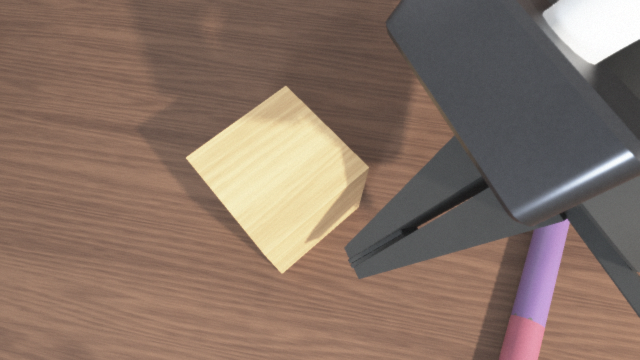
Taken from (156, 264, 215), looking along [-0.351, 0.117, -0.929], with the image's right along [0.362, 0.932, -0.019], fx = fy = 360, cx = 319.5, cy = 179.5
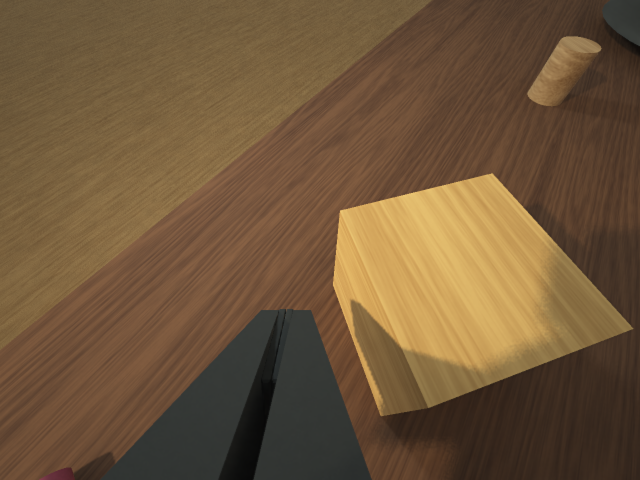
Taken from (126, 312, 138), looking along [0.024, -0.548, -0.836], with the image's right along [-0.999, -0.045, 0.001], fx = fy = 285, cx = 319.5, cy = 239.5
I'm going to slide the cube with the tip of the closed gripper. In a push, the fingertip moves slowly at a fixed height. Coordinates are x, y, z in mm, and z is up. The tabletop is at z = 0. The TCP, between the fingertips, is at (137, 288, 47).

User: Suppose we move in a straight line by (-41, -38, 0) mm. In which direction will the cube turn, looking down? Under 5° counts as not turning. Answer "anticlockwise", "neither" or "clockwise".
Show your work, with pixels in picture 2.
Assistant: The push goes from (287, 332) to (404, 236).
In picture 2, it goes mostly right.
The center of mass is at (434, 299). Projected to the push's height, it's at (450, 281).
The push's line passes above the center of mass.
Pushing right, above the center of mass, turns it clockwise.
Answer: clockwise
